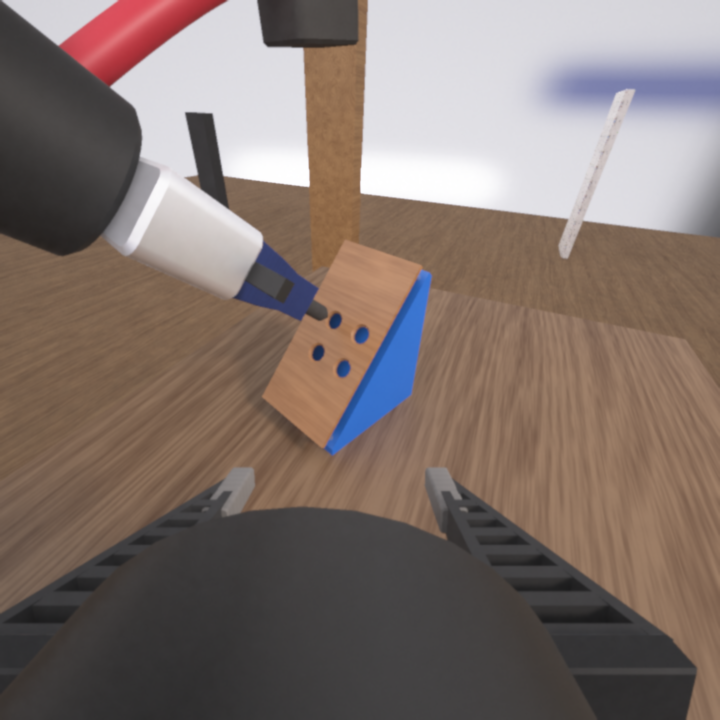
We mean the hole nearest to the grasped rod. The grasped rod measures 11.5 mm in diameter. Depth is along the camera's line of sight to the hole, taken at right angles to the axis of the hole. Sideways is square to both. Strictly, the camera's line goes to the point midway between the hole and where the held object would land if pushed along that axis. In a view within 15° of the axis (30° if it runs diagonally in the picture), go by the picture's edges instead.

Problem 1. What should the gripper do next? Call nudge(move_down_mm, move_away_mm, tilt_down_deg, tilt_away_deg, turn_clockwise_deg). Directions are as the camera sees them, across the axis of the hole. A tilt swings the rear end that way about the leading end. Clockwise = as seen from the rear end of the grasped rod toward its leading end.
nudge(0.0, 0.0, 0, 0, 0)
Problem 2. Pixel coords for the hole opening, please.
(333, 320)
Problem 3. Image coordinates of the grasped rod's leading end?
(326, 316)
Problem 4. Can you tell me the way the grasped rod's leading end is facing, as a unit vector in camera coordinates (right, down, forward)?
[0.50, 0.22, 0.84]
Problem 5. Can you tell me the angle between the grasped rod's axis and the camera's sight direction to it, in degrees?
41 degrees
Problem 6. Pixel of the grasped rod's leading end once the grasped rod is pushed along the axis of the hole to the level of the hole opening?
(333, 320)
